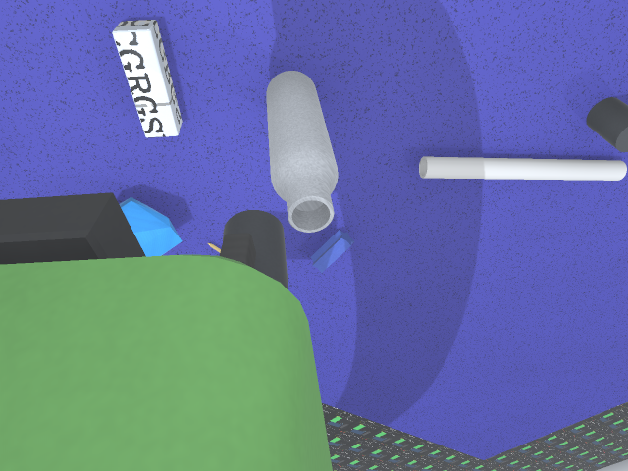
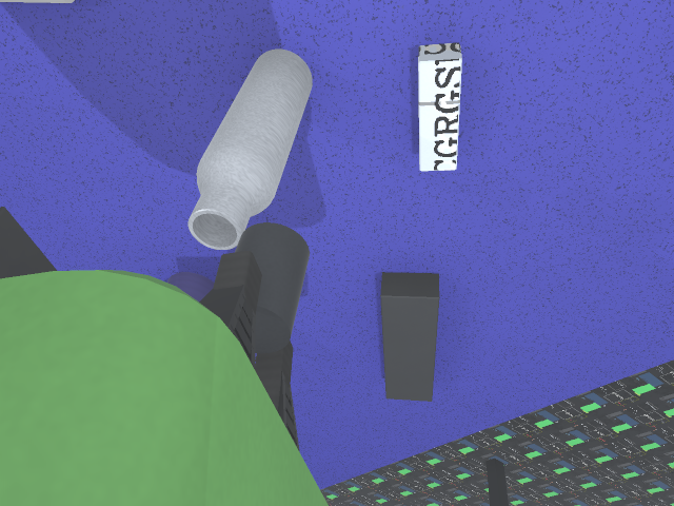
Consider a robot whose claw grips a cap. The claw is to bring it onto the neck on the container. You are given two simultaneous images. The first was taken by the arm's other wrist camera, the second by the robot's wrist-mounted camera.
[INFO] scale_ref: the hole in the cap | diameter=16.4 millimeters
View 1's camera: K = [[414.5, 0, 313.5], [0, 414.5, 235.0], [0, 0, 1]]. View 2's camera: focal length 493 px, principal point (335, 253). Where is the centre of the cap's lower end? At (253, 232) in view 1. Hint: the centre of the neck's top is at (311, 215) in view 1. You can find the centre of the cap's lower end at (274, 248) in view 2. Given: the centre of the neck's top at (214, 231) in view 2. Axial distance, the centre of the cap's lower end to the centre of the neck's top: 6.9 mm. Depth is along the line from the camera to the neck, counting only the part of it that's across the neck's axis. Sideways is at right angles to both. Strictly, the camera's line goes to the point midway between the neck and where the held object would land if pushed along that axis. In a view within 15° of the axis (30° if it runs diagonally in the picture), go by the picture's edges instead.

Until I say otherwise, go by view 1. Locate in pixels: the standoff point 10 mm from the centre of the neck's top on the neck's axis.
(314, 235)
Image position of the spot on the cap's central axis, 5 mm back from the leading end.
(253, 243)
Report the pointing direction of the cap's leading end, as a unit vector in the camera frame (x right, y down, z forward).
[-0.11, -0.67, 0.74]
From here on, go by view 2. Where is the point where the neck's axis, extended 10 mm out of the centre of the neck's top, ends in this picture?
(203, 255)
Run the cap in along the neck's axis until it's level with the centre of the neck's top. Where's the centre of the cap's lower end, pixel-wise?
(279, 231)
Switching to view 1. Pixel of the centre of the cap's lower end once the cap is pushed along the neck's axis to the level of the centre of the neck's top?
(253, 218)
